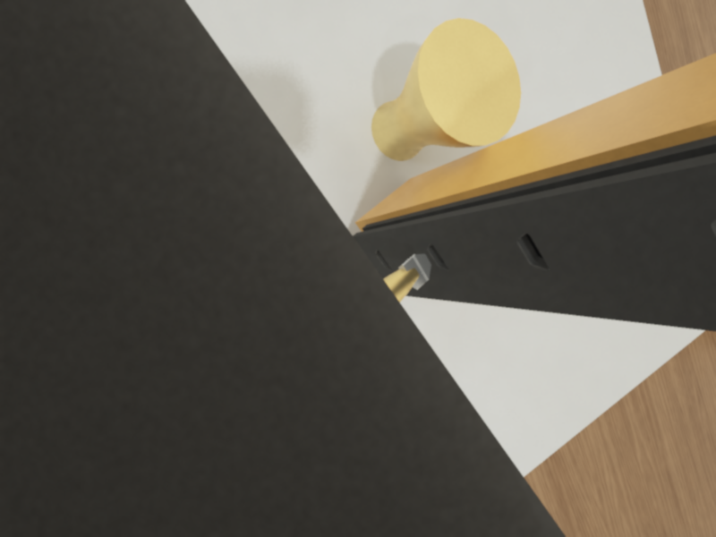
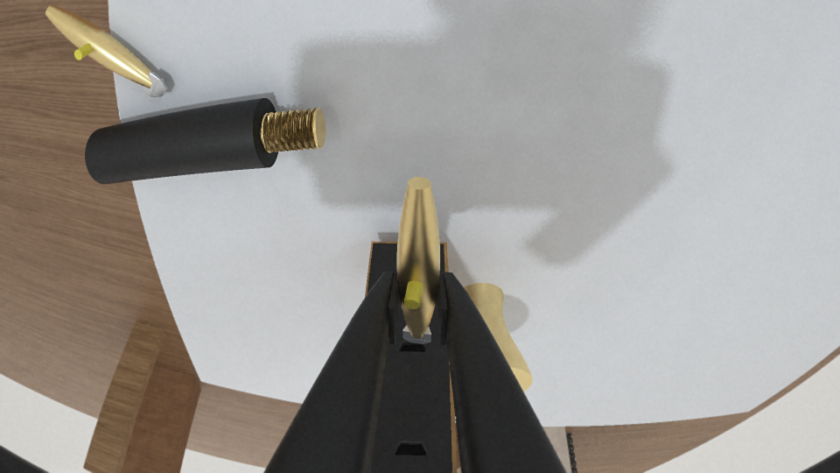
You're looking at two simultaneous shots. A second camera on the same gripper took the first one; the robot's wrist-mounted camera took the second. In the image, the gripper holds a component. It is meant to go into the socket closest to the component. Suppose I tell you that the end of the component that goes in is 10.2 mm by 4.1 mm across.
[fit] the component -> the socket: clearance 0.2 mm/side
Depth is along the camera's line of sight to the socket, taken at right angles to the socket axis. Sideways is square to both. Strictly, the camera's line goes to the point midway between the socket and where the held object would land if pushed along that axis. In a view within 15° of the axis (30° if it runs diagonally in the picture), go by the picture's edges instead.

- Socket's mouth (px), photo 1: (436, 257)
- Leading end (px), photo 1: (426, 259)
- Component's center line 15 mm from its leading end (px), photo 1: (394, 287)
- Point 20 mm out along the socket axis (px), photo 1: (394, 296)
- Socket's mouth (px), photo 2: (412, 346)
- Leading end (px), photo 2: (417, 341)
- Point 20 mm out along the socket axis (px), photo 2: (412, 317)
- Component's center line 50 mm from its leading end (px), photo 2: (418, 249)
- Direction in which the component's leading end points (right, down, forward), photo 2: [-0.01, 0.71, 0.71]
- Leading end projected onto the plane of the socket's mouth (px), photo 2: (417, 345)
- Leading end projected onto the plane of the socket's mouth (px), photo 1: (433, 253)
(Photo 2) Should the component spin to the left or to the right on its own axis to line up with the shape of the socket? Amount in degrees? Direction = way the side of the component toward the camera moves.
Right, 8°
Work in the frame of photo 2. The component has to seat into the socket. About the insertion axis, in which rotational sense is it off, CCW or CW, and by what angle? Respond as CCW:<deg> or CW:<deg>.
CW:8
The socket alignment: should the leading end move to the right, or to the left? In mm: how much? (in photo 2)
Left, 1.9 mm
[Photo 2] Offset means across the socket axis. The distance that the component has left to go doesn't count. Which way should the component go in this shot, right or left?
It should go left.
